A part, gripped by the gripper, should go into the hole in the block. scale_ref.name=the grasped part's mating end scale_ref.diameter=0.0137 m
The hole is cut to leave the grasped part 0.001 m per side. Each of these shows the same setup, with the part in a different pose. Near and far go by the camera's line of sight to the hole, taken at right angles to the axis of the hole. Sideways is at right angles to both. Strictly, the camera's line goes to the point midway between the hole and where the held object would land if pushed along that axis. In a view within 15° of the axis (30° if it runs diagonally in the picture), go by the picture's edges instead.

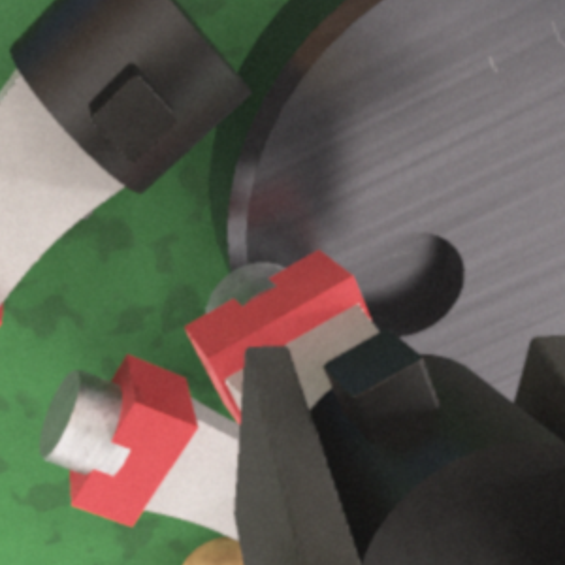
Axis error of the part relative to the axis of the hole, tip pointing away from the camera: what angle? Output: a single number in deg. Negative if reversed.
0
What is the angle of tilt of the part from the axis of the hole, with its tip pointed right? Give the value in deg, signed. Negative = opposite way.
-10
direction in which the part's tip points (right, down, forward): [-0.20, -0.46, 0.87]

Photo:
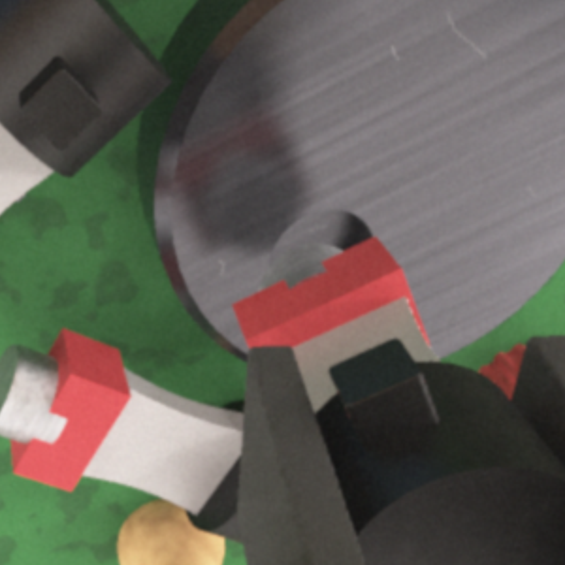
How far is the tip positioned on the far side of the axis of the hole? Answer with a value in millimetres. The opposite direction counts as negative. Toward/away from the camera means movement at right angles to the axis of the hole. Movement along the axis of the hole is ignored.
-5.2
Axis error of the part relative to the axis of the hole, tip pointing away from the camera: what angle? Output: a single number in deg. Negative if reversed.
+6
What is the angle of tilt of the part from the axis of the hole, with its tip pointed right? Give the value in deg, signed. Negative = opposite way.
+1
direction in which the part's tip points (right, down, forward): [-0.05, -0.53, 0.85]

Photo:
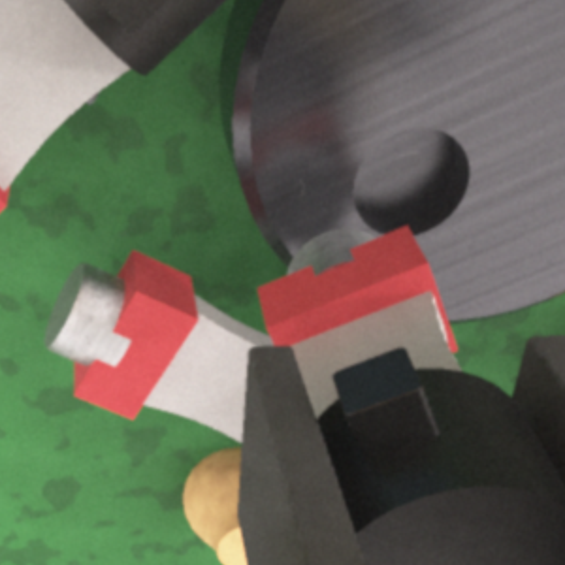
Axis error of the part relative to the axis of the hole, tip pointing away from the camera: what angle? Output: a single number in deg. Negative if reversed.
+1
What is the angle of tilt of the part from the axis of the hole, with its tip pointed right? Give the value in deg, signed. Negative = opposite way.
+2
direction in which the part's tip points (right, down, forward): [0.02, -0.58, 0.81]

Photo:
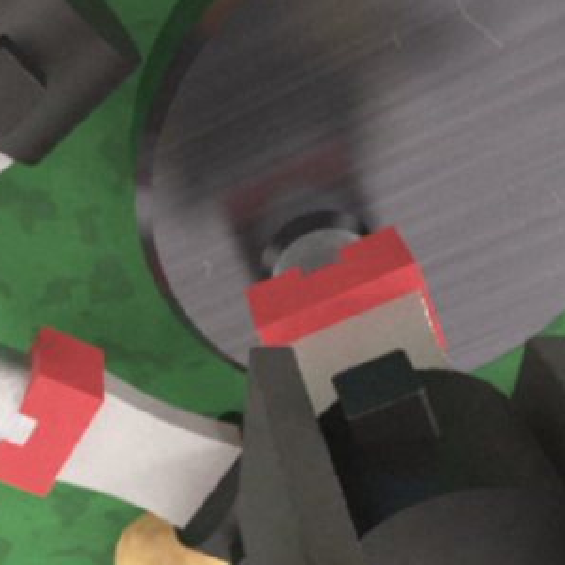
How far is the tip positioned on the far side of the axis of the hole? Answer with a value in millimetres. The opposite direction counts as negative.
0.0
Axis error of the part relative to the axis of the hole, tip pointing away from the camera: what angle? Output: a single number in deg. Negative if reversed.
0
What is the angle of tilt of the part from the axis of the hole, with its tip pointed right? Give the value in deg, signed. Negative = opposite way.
0
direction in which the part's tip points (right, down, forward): [-0.02, -0.58, 0.81]
